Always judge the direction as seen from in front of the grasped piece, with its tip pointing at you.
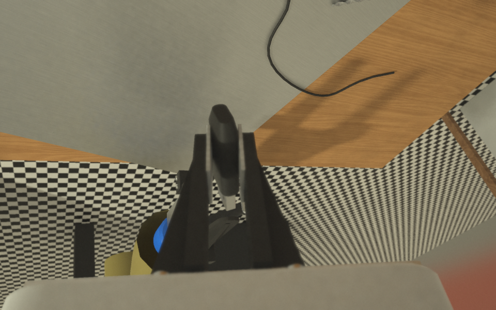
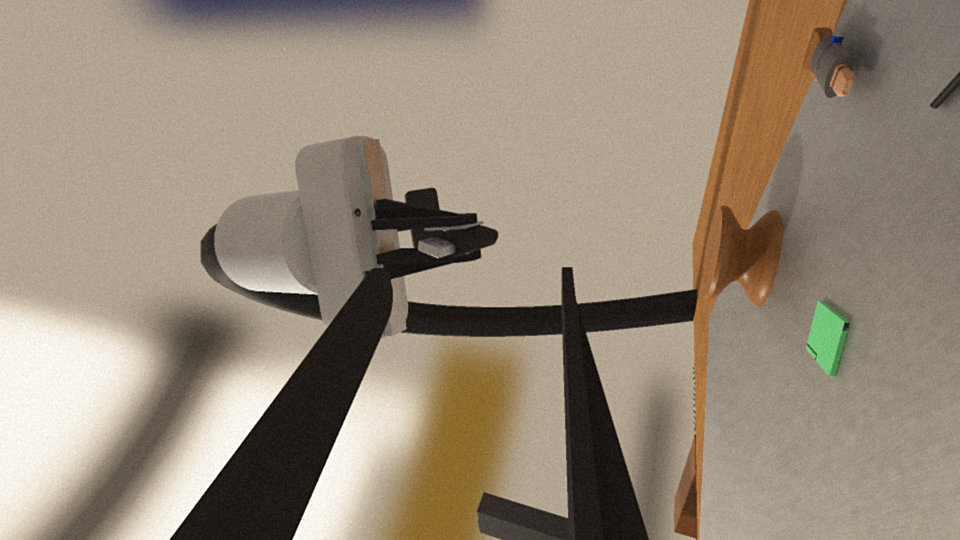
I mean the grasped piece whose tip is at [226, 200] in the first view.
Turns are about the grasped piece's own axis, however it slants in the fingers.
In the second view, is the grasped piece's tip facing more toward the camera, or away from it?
Toward
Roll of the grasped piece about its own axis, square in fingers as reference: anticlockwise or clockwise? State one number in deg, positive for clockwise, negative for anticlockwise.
18
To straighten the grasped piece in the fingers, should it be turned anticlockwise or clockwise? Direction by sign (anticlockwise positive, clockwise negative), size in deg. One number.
18
